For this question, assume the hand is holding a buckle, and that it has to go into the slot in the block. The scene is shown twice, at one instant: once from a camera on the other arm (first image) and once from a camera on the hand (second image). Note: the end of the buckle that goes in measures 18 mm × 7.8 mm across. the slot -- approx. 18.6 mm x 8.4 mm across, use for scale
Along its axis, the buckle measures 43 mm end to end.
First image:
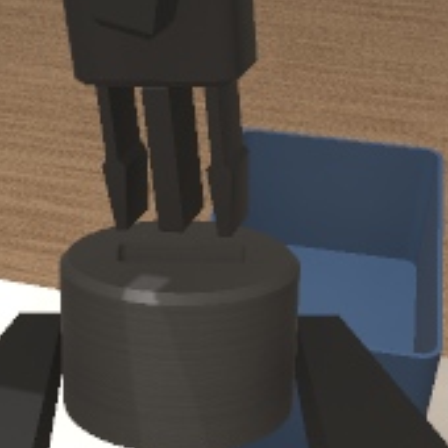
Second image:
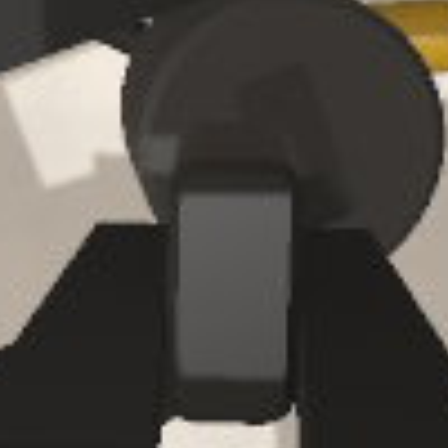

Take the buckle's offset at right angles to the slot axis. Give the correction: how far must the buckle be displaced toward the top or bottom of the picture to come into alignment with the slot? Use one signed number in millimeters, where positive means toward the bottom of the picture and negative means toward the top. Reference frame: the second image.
-2.8 mm
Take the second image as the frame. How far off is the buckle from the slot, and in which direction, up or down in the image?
2.8 mm down
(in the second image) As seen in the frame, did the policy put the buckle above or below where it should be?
Below
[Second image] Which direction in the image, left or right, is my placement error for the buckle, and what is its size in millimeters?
Left, 8.2 mm
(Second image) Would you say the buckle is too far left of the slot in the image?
Yes
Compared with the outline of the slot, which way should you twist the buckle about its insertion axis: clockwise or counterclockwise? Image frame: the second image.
Twist it counterclockwise.
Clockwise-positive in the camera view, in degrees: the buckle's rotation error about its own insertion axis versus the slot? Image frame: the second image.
22°
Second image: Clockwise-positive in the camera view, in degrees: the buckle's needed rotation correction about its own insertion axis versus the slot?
-22°
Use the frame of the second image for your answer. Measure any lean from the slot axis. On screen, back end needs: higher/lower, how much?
Lower, 4°
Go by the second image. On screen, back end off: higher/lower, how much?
Higher, 4°
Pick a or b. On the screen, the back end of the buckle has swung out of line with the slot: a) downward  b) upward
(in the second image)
b
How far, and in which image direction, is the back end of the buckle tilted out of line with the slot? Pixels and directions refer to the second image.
8° to the left
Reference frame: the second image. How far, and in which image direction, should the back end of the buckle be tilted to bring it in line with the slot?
8° to the right
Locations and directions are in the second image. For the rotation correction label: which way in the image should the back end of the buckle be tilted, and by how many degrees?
Right, 8°
